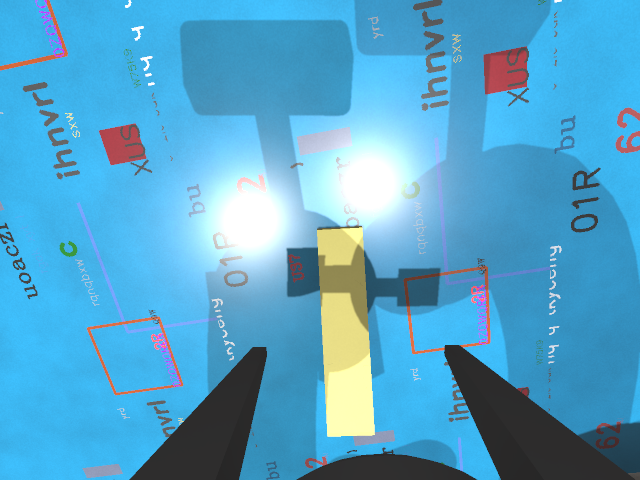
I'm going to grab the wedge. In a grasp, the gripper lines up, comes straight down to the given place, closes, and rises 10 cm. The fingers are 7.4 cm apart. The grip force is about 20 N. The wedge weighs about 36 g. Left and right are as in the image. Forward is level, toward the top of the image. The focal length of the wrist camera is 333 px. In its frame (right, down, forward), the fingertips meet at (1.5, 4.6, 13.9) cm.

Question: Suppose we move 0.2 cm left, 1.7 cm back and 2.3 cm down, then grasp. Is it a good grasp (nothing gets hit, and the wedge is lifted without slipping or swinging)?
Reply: Yes.
